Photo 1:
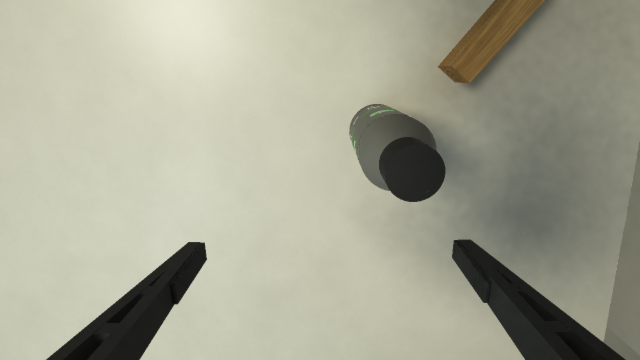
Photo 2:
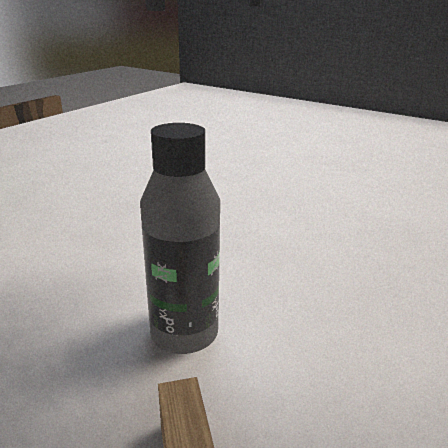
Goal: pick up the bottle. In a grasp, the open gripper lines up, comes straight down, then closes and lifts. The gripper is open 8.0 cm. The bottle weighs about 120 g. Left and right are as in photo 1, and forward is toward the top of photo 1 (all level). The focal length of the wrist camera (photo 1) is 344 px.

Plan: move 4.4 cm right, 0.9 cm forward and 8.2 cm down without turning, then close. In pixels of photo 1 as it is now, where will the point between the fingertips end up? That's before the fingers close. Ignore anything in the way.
(409, 162)

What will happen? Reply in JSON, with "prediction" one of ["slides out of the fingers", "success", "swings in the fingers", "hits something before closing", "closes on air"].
{"prediction": "success"}

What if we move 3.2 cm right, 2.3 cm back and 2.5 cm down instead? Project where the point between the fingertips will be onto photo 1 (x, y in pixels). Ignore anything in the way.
(404, 272)

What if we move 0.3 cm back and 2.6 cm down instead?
(327, 226)

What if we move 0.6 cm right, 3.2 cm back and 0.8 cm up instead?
(347, 347)

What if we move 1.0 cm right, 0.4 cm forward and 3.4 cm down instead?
(351, 202)

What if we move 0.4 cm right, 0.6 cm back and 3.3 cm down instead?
(338, 224)

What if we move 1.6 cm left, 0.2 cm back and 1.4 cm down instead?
(285, 235)

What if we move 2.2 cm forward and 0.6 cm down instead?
(328, 179)

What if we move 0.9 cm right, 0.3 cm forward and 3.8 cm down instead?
(347, 202)
